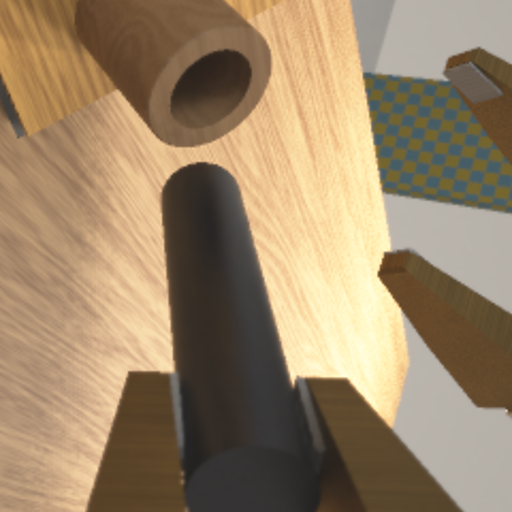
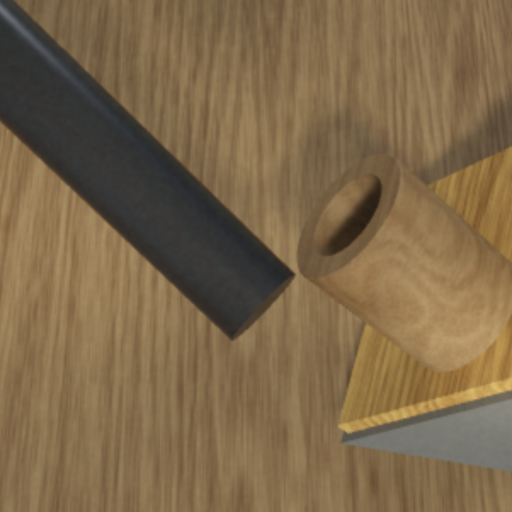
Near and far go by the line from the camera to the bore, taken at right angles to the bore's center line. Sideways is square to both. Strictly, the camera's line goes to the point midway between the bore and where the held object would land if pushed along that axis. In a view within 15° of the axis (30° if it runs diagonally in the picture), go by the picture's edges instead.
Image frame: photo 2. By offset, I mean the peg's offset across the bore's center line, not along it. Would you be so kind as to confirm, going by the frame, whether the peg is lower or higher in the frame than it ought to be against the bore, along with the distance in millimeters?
Lower, 26.9 mm
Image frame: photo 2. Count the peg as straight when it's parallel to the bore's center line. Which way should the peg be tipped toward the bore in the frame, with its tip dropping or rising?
rising
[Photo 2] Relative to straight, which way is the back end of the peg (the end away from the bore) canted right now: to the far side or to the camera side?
Far side
